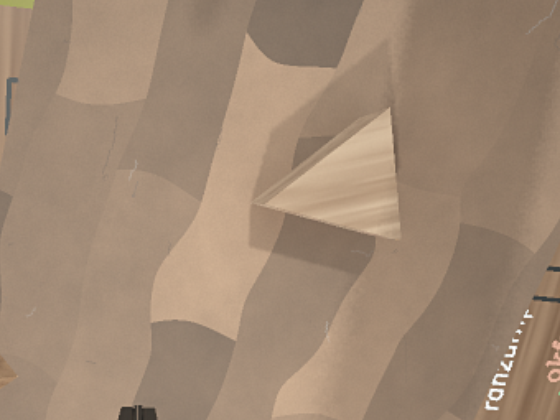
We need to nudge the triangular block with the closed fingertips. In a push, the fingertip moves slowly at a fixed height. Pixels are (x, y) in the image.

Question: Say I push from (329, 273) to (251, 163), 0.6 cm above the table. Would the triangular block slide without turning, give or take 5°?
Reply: No
